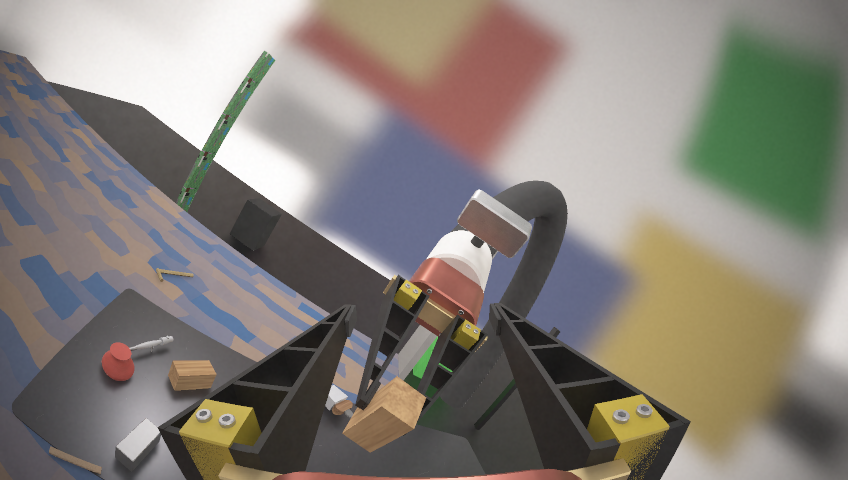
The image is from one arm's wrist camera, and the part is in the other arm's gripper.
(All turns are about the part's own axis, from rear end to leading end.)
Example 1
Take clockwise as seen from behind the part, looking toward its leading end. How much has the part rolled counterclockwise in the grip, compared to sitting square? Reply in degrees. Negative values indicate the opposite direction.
+7.3
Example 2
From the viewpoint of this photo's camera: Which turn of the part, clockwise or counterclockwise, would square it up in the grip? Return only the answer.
Counterclockwise
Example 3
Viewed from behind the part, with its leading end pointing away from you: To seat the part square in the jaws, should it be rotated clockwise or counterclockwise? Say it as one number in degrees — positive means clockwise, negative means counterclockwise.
+7.3
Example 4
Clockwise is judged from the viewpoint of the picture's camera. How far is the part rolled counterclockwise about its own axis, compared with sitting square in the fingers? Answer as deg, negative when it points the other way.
-7.3
